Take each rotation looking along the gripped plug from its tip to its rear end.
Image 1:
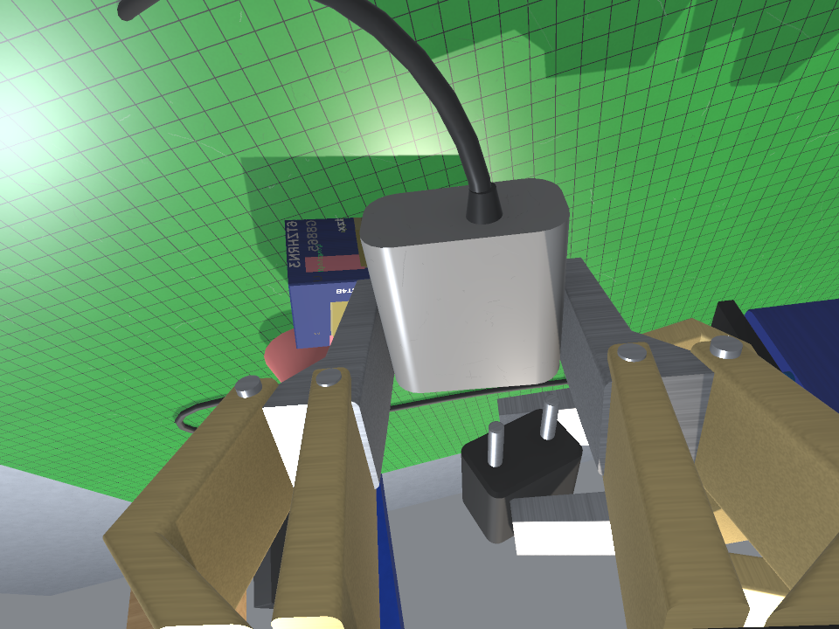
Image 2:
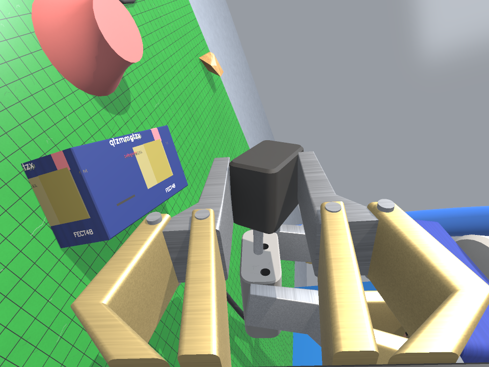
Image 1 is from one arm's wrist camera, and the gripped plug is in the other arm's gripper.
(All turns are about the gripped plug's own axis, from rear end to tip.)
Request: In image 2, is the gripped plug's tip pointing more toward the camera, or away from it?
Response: away
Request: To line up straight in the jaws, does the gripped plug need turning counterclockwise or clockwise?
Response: clockwise
